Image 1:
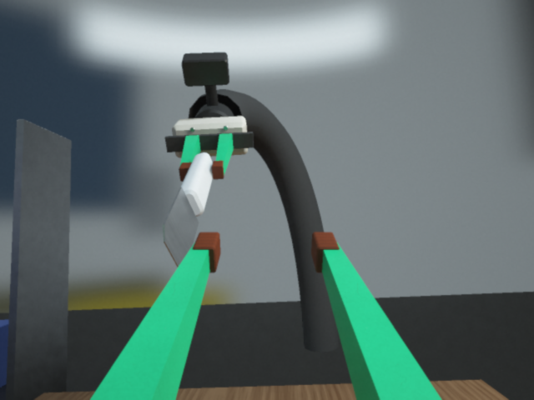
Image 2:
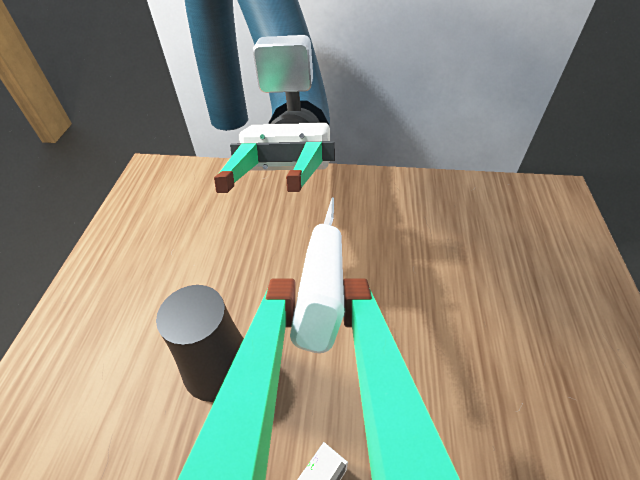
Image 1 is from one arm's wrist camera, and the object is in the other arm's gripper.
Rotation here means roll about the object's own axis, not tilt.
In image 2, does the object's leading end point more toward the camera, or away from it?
Away
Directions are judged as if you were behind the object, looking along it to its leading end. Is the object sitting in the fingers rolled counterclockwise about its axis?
No
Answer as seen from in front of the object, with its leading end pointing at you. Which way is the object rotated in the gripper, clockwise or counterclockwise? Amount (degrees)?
16° counterclockwise
